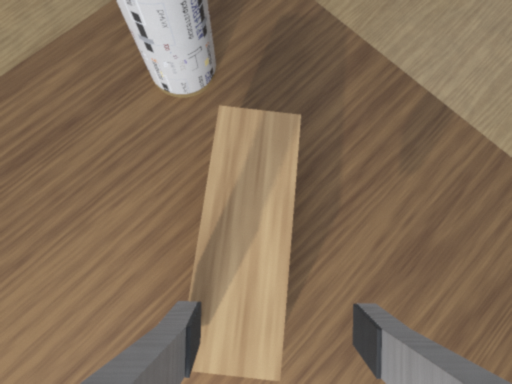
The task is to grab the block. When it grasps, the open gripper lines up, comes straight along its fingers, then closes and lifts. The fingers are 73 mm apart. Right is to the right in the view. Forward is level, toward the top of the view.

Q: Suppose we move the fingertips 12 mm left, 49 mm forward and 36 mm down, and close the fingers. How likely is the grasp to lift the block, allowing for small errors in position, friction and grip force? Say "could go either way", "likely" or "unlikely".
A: likely

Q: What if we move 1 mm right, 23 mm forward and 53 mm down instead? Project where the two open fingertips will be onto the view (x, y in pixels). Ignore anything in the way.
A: (214, 274) and (324, 276)

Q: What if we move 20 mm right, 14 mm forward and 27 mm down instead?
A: (242, 289) and (368, 291)

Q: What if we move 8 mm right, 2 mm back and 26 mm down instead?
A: (222, 320) and (352, 321)

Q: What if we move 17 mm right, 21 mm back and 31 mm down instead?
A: (238, 354) and (367, 355)
